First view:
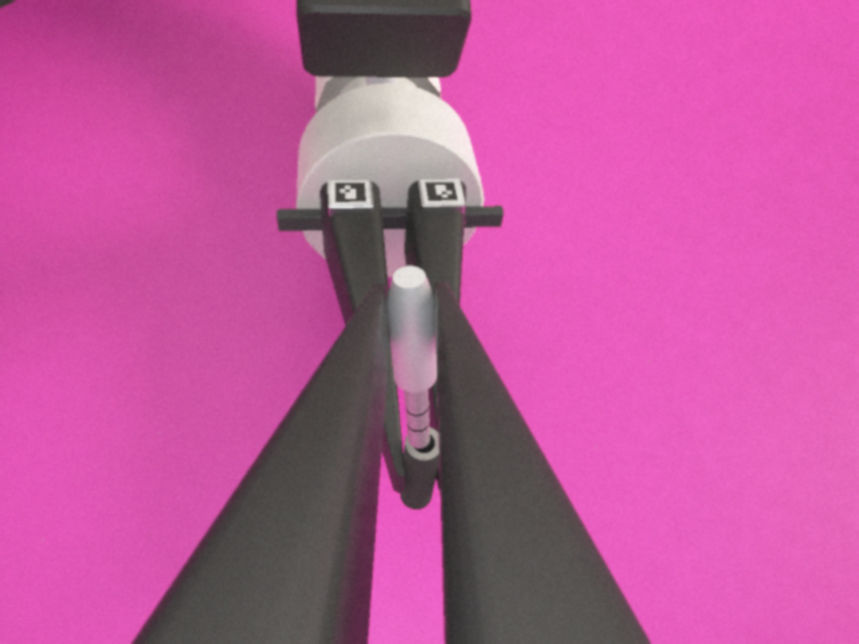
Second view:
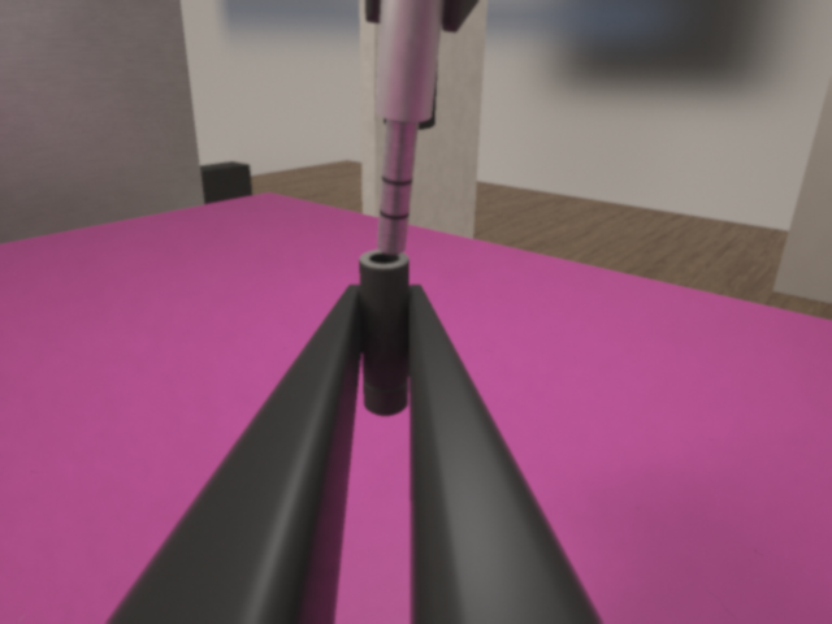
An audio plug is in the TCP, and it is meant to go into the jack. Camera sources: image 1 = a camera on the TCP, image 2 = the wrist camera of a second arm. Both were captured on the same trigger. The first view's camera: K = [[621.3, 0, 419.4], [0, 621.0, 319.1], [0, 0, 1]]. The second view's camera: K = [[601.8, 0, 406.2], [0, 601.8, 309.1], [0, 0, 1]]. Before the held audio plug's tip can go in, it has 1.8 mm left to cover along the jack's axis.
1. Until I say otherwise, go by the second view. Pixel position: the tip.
[391, 250]

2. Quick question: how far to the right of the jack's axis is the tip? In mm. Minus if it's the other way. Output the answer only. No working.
2

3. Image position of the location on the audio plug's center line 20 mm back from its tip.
[398, 163]

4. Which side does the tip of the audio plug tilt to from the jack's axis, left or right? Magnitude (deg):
Left, 5 degrees

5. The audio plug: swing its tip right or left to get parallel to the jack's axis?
Right

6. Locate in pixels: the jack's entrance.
[384, 258]

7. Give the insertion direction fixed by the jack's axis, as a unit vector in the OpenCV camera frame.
[-0.01, 0.89, 0.46]

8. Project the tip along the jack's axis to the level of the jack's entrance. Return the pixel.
[391, 258]

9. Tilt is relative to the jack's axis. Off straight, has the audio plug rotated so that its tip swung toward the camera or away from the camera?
Away from the camera

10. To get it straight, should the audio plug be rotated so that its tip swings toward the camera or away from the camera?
Toward the camera

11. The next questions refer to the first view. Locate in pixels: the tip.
[419, 440]

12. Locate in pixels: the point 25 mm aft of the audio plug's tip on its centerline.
[415, 387]

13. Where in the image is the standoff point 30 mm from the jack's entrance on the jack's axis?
[431, 389]

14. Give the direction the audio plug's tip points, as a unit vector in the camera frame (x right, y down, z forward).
[0.03, 0.70, 0.72]

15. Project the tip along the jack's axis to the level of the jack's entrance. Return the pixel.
[418, 443]

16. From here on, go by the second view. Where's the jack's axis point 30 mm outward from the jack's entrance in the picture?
[382, 117]

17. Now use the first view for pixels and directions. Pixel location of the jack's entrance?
[423, 442]
